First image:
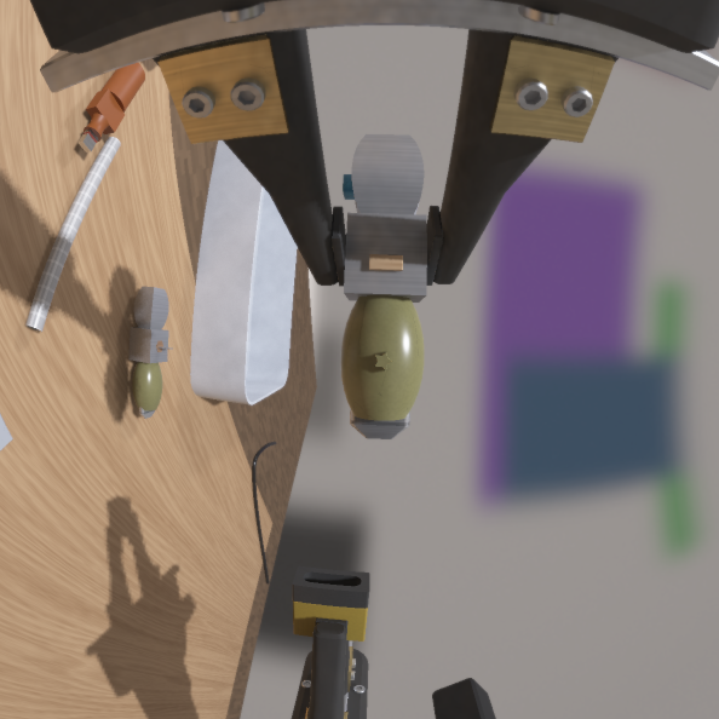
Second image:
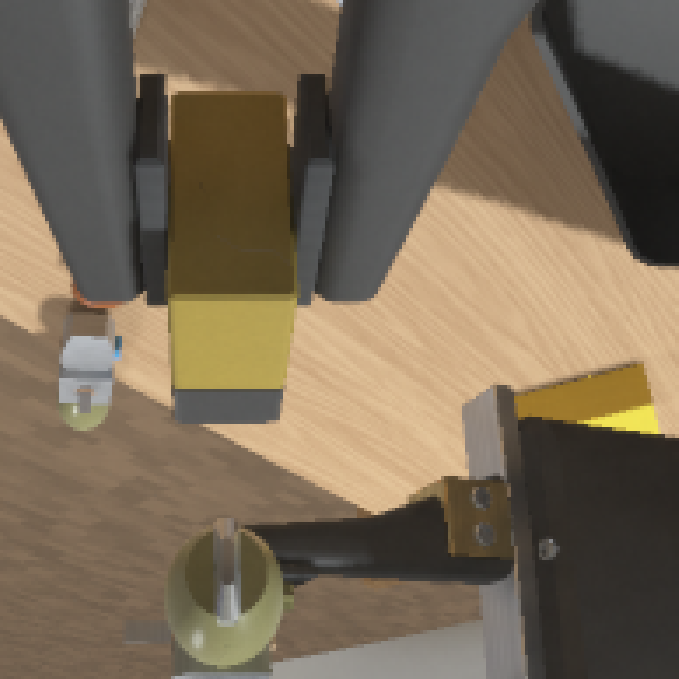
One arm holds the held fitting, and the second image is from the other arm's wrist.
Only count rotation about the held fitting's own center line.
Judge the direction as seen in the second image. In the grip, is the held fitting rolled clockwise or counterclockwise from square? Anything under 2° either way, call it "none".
none
